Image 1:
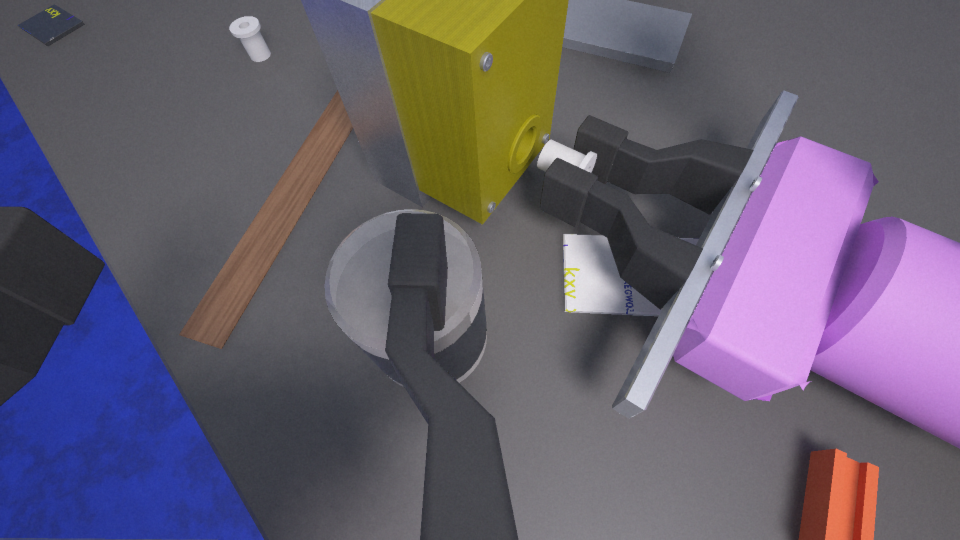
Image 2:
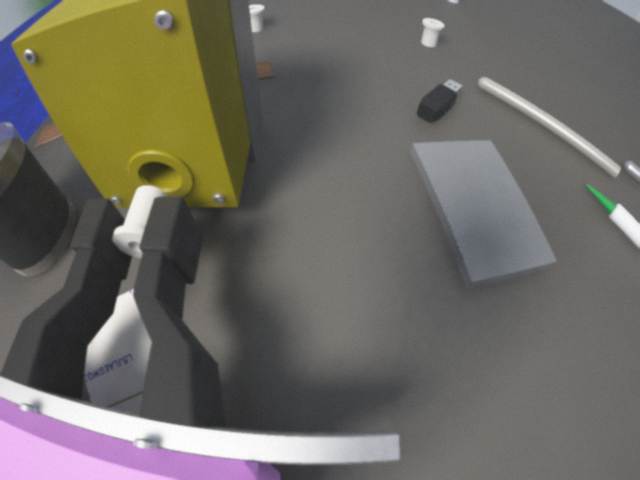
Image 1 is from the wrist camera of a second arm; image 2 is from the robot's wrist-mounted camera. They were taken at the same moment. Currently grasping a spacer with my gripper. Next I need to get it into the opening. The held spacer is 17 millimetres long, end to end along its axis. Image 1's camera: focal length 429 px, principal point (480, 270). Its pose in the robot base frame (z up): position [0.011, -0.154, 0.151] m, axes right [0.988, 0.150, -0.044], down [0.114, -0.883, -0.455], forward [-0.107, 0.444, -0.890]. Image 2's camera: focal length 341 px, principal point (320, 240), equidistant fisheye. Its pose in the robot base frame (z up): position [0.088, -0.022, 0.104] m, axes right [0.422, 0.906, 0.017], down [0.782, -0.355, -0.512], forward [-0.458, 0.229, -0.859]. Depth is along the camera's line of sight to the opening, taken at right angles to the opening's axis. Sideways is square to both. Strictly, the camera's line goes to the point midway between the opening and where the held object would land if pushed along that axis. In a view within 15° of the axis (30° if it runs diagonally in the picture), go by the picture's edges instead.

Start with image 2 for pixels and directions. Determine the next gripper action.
It's lined up and straight, so slide it straight in.
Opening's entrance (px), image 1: (526, 145)
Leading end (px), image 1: (545, 154)
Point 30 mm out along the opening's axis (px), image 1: (598, 179)
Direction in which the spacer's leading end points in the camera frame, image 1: [-0.82, -0.49, 0.29]
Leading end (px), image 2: (152, 197)
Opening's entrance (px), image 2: (159, 177)
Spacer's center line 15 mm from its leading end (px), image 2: (138, 239)
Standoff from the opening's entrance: 8 mm
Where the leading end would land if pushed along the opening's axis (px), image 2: (159, 177)
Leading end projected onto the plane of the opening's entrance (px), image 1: (526, 145)
